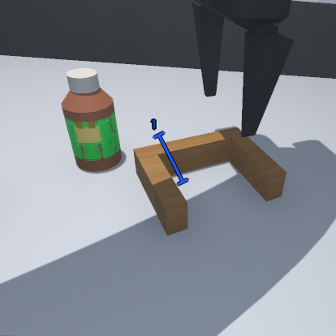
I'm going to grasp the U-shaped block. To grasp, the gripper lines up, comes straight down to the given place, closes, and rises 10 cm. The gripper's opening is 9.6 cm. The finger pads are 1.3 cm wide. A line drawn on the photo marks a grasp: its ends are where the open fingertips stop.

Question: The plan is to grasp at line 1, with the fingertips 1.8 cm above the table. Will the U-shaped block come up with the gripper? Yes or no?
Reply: Yes
